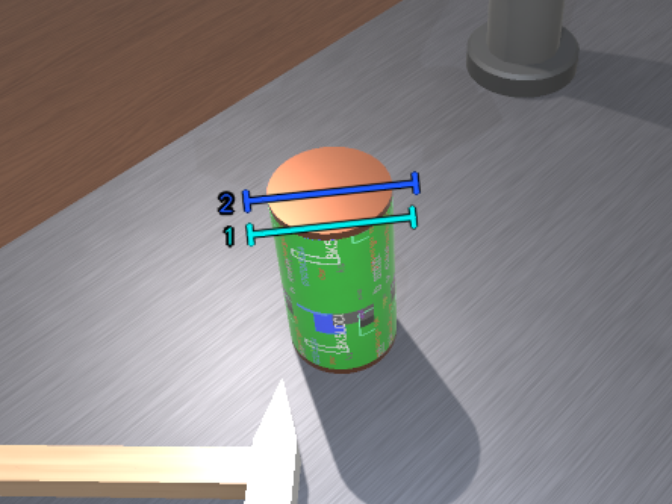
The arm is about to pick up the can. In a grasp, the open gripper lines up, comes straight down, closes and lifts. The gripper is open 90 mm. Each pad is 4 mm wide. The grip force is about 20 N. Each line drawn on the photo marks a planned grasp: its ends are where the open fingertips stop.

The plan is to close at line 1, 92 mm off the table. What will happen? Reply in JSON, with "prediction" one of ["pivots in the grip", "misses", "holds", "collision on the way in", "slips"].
{"prediction": "holds"}
